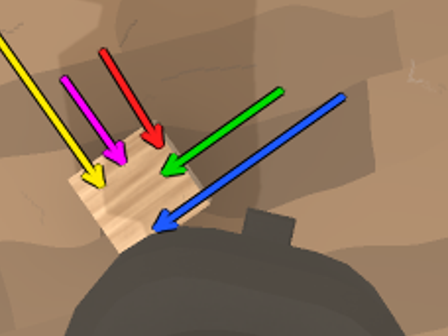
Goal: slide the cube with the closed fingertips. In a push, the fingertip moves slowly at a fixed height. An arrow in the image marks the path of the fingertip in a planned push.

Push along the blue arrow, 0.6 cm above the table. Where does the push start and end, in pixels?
From (342, 97) to (157, 228)

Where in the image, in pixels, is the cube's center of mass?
(141, 189)

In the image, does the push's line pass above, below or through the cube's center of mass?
Below it

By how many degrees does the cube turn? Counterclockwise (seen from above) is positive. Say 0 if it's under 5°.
-49
